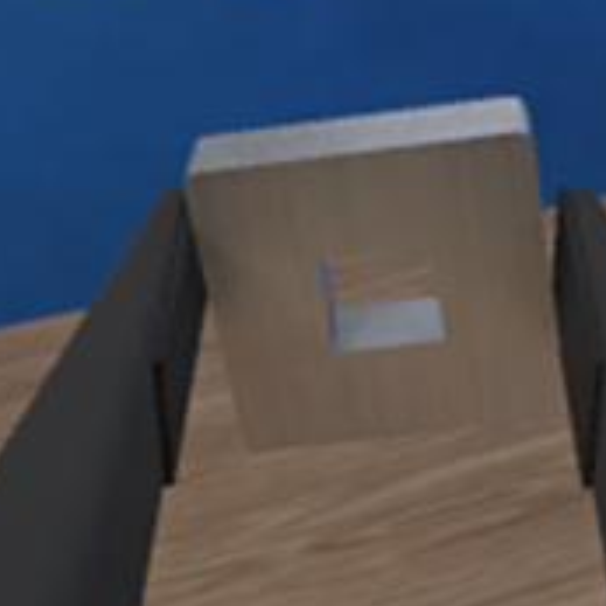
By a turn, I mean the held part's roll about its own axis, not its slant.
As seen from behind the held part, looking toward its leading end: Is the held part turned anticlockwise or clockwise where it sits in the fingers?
anticlockwise
